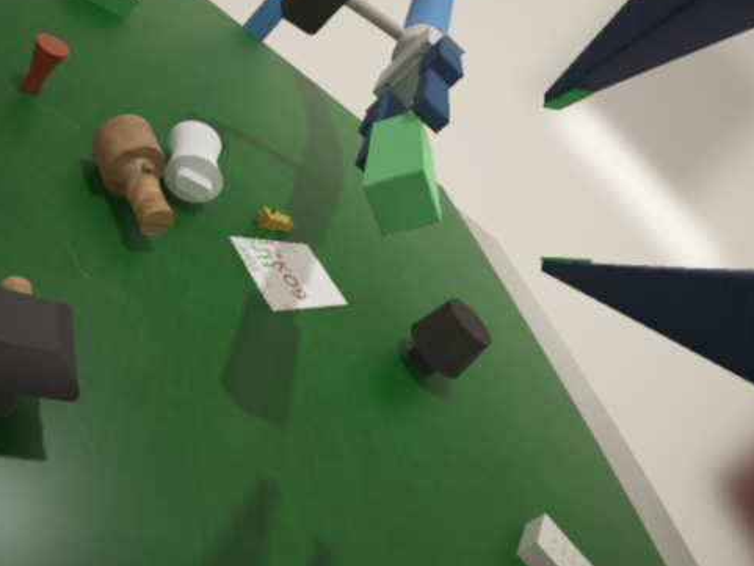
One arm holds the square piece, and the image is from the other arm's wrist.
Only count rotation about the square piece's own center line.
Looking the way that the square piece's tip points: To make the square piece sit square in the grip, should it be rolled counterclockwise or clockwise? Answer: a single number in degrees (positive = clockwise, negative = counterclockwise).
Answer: 28
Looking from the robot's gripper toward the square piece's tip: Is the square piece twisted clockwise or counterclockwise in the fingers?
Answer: Counterclockwise
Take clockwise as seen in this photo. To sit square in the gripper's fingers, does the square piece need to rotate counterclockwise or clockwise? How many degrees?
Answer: Counterclockwise, 28°
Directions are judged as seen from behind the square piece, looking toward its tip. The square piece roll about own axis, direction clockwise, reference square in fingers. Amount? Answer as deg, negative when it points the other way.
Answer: -28
